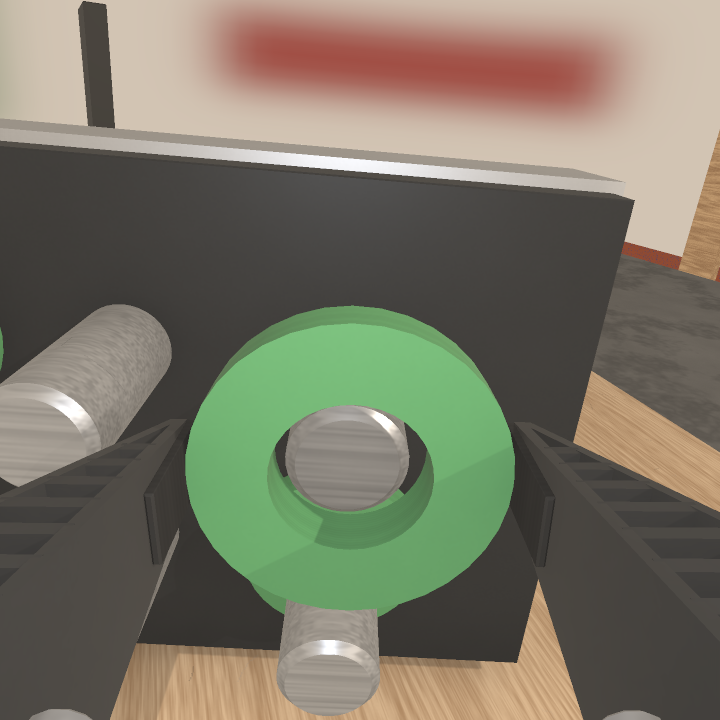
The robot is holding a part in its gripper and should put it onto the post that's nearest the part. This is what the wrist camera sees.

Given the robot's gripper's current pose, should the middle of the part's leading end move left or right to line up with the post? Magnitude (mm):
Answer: 1 mm left

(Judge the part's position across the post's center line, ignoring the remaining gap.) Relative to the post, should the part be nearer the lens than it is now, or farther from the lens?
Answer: Farther

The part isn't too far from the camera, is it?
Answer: No, it isn't.

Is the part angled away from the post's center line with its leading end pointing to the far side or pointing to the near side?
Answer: far side

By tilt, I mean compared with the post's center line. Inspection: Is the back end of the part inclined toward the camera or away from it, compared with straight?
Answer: The back end is inclined 2.2° toward the camera.

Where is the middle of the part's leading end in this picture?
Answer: (350, 450)

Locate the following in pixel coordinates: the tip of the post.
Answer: (347, 466)

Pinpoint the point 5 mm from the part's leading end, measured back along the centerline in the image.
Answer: (350, 465)

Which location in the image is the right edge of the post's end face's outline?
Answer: (399, 466)

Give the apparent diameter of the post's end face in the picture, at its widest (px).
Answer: 104

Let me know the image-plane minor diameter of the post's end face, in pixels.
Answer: 89

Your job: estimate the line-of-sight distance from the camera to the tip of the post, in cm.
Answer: 11.2 cm

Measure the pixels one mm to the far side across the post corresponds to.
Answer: 4.6

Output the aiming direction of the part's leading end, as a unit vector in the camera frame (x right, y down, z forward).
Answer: [-0.01, -0.35, 0.94]

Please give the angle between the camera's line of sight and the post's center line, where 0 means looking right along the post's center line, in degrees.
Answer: 32.9

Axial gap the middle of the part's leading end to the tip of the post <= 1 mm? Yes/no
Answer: no

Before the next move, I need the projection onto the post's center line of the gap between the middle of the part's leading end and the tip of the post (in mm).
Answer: 6

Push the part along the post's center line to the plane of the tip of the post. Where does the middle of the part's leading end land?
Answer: (351, 432)

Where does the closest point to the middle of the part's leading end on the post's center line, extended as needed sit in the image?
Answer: (346, 485)

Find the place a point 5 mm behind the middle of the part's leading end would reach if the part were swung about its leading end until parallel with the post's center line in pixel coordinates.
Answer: (350, 466)
